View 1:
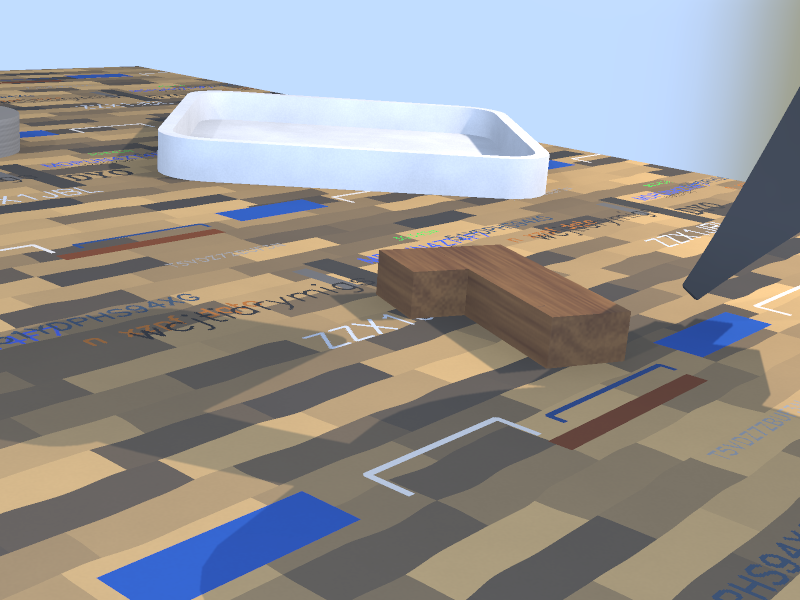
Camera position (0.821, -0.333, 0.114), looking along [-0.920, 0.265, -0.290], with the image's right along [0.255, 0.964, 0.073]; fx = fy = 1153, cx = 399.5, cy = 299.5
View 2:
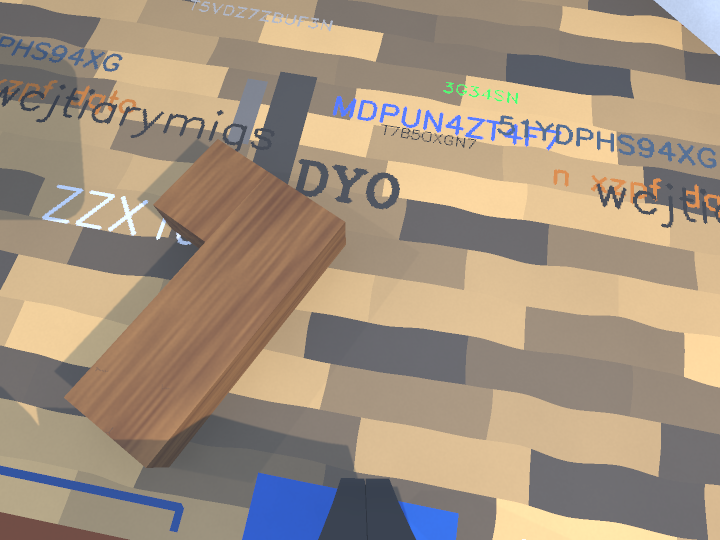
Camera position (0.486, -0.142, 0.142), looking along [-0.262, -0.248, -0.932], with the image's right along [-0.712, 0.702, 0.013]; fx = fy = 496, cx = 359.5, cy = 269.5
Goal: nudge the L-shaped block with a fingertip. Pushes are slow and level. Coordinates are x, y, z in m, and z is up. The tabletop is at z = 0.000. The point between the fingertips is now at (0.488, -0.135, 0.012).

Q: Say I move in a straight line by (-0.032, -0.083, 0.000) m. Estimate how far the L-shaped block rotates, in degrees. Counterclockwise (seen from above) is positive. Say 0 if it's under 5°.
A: 38
